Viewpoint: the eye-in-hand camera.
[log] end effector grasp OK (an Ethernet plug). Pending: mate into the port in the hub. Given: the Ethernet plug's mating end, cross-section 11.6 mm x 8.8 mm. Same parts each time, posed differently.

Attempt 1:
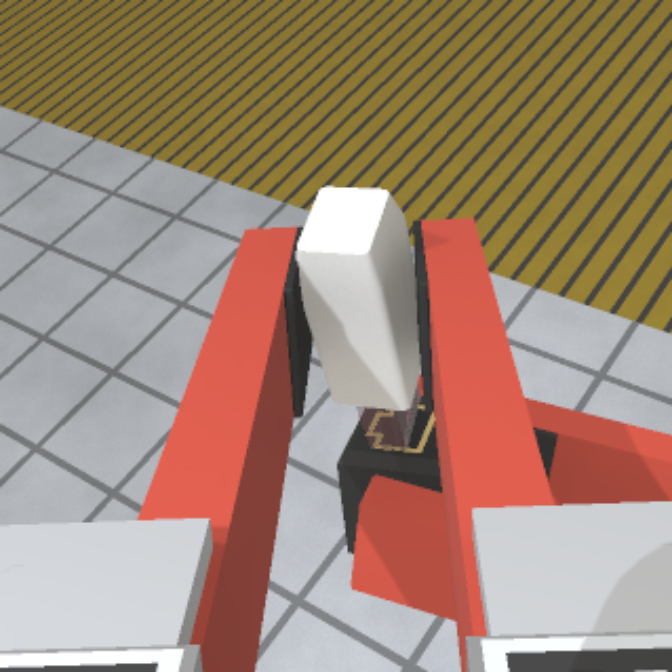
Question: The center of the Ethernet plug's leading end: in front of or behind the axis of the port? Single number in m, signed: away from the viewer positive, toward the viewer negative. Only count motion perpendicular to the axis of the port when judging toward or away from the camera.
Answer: -0.004
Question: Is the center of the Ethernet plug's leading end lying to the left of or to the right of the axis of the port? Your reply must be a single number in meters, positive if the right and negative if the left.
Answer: -0.002
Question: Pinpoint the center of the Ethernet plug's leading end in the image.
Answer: (396,422)
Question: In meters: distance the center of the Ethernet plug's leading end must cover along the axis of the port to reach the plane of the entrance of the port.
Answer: 0.004 m

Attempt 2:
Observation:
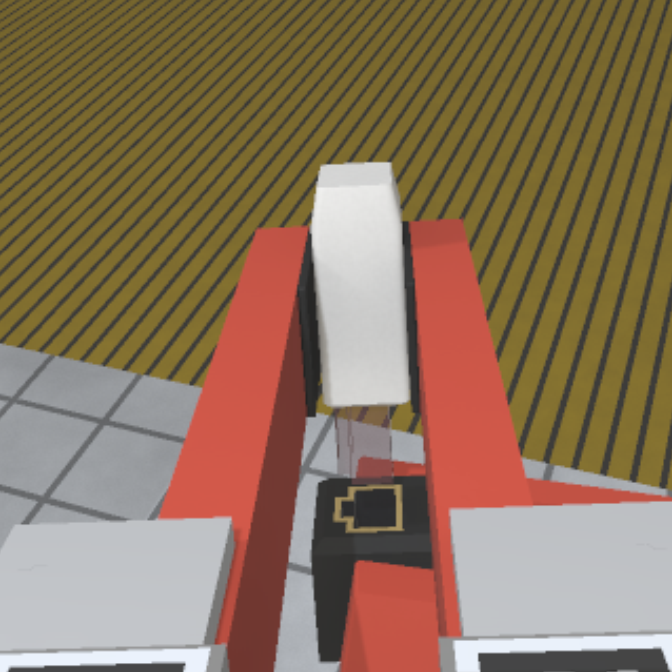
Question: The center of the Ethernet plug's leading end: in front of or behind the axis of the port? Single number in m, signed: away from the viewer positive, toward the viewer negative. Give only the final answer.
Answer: 0.000
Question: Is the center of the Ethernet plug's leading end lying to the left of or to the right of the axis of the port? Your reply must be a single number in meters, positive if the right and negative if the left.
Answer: 0.000
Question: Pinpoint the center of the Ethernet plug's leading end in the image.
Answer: (372,466)
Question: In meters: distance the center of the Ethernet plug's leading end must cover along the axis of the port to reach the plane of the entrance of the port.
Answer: 0.008 m

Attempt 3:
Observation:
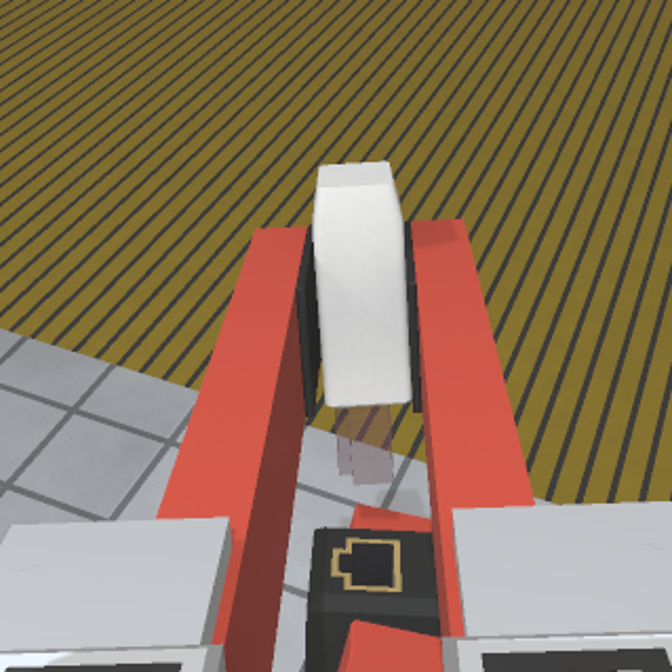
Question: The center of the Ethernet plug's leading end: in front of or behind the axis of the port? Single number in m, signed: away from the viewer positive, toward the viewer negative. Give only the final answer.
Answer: 0.005
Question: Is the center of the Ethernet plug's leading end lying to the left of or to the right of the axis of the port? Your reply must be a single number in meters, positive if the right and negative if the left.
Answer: -0.001
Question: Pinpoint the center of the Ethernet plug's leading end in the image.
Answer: (372,466)
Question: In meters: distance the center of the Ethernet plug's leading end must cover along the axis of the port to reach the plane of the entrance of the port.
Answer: 0.015 m

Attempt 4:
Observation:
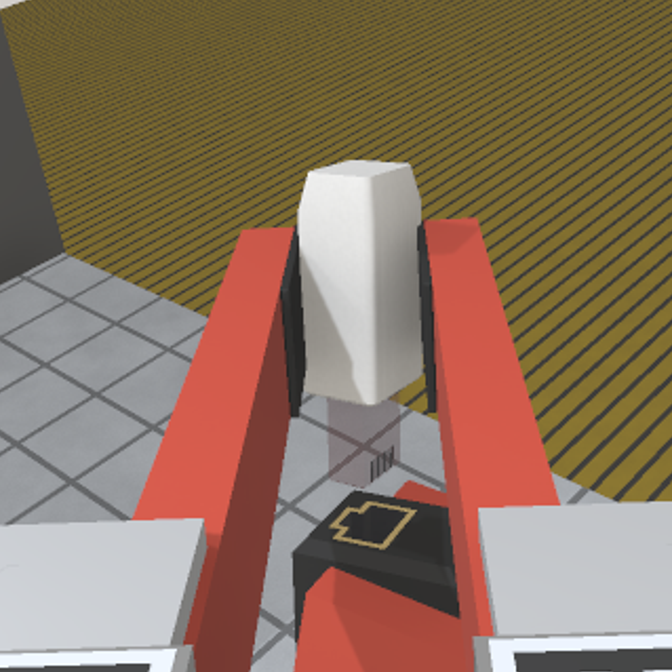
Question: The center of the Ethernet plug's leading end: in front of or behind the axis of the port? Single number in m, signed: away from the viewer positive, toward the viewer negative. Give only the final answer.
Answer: 0.000
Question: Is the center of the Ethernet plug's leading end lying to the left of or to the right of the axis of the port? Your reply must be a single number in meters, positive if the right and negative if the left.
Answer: -0.002
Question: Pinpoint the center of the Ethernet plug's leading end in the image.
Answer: (365,472)
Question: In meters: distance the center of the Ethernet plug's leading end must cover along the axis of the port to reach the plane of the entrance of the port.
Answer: 0.009 m
